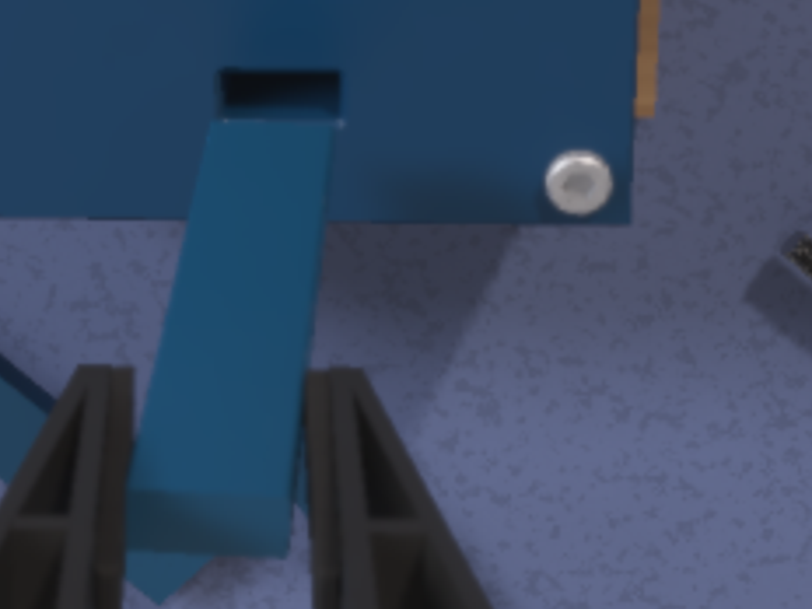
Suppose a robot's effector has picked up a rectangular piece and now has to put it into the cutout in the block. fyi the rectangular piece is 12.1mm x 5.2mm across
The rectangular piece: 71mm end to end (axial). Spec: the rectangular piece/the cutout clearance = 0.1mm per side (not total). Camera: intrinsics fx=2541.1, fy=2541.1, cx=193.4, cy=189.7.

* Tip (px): [271, 146]
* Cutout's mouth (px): [280, 98]
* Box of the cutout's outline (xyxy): [220, 73, 341, 123]
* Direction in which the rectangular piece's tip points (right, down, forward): [0.09, -0.40, 0.91]
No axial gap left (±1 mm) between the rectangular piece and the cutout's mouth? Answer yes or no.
No
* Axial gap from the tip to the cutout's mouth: 12 mm
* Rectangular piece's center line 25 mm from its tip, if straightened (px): [251, 259]
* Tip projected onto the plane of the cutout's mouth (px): [280, 98]
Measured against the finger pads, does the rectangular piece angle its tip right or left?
Right
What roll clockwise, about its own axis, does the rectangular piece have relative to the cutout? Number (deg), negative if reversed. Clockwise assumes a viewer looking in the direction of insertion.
2
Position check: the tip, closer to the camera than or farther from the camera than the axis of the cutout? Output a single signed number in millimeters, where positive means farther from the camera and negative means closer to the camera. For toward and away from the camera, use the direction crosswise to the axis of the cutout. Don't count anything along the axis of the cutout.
0
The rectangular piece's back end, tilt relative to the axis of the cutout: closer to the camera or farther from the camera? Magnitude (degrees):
1° closer
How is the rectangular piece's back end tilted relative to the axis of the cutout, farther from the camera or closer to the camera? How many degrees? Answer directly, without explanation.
1° closer
